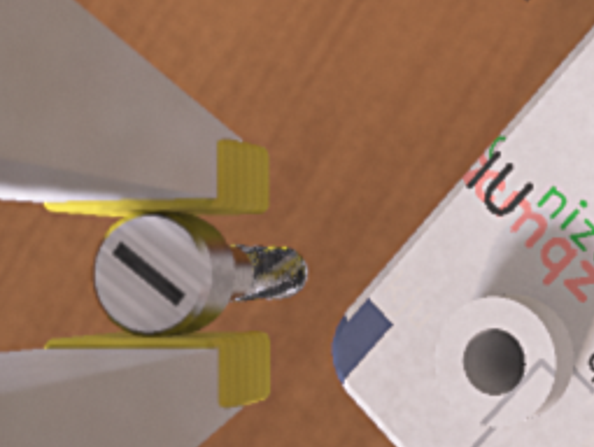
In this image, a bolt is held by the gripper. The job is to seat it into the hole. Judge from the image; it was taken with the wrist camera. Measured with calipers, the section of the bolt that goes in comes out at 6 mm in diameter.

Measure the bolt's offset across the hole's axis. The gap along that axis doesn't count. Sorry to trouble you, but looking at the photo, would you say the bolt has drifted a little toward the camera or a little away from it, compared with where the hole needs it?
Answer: away
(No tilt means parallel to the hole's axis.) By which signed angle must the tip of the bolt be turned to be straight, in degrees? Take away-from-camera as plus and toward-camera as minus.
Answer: -11°
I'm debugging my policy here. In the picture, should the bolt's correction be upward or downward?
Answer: Downward
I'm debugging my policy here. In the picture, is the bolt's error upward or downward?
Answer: Upward
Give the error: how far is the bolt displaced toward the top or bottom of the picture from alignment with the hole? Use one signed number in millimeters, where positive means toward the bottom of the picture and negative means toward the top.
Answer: -13 mm
